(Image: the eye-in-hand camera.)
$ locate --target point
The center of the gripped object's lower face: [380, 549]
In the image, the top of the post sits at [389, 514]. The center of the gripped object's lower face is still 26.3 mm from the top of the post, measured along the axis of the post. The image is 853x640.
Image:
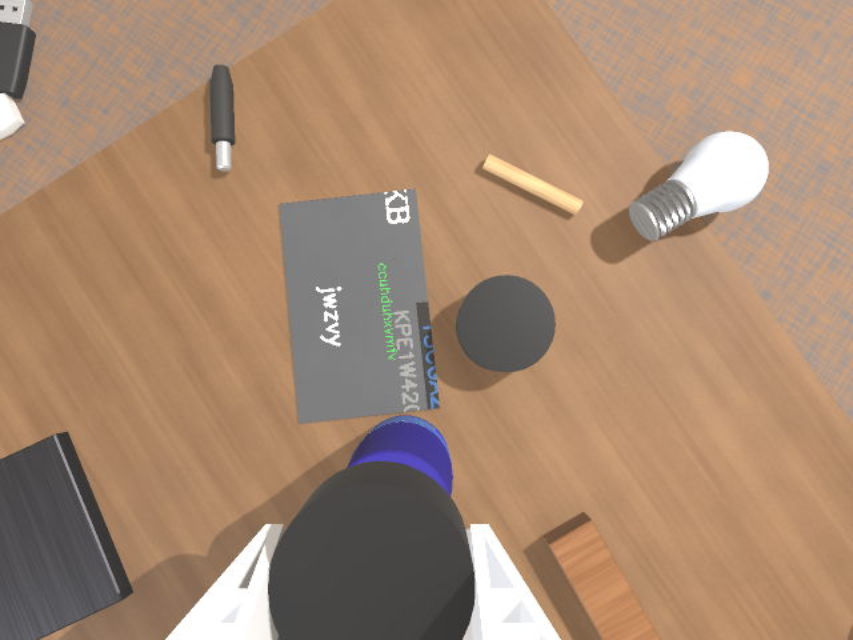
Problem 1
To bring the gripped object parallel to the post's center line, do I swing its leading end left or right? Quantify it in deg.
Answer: right, 1°
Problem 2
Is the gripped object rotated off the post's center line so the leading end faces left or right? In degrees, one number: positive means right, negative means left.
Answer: -1
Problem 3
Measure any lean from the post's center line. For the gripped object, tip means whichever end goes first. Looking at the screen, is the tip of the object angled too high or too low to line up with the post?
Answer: Too high
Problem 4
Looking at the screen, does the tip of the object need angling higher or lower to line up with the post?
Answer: Lower
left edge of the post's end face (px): [329, 514]
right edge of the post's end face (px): [450, 514]
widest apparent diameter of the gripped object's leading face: 177 px
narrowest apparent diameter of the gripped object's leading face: 174 px
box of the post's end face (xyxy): [329, 453, 450, 577]
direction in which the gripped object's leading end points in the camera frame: [0.00, 0.03, 1.00]
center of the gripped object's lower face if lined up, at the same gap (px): [380, 549]
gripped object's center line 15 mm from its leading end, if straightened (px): [372, 577]
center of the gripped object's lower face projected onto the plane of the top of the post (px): [389, 514]
